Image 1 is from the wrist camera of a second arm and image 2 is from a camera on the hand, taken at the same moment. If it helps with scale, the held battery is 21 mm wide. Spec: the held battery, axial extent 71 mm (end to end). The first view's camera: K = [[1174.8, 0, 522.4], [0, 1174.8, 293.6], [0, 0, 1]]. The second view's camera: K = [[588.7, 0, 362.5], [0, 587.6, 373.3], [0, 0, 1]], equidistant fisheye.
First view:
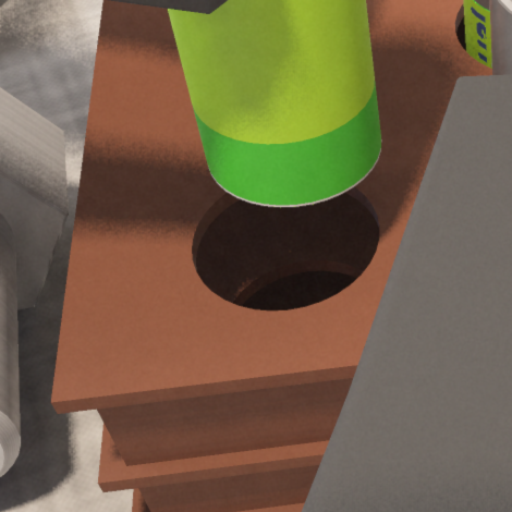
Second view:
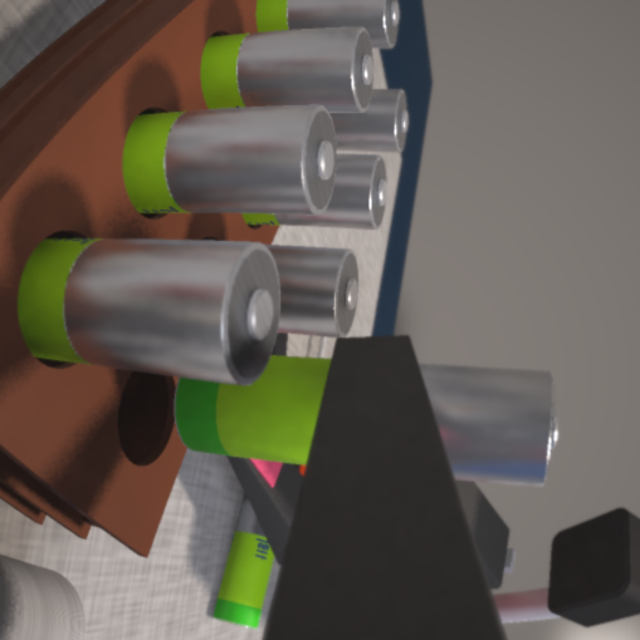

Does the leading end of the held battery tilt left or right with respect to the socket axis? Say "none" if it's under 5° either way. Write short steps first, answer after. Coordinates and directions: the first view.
Leading end at (295, 150)
20 mm back along its center line: (269, 9)
If it were straight, that would be at (265, 17)
The difference has a component of 5.5 px right
At about 9.31 px/mm, that's 5.5 / 9.31 = 0.6 mm
Its tail end leans asin(0.6 / 20) = 2° that way, so its leading end points left
So: none

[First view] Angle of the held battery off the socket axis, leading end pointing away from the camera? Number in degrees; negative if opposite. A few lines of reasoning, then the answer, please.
If it were straight, the held battery would be seen about 47° from end-on
It's seen about 51° from end-on
Its tail end leans 51 - 47 = 4° away from the camera, so its leading end points towards the camera
So: -4

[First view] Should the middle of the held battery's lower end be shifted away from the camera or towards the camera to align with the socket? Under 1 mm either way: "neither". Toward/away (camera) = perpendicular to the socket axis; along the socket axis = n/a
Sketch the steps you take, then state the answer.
The first view: leading end at (295, 150), socket at (286, 237)
The second view: leading end at (199, 401), socket at (149, 412)
Let g be the gap along the axis, d the offset away from the first view's camera, and s the offset to the right in the first view
s ≈ 3.6 mm
In the first view it looks 10.0 mm out along the axis: 0.68 g + 0.73 d - 0.01 s = 10.0
In the second view it looks 10.1 mm out along the axis: 0.85 g - 0.51 d + 0.16 s = 10.1
Solving: g = 12.5 mm, d = 2.1 mm
So: Towards
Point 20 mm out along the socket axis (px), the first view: (257, 121)
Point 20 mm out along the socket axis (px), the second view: (230, 426)
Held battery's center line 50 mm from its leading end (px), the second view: (439, 421)
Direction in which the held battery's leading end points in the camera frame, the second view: [-0.97, -0.06, 0.25]
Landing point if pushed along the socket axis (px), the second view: (150, 393)
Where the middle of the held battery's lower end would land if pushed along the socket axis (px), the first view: (310, 219)
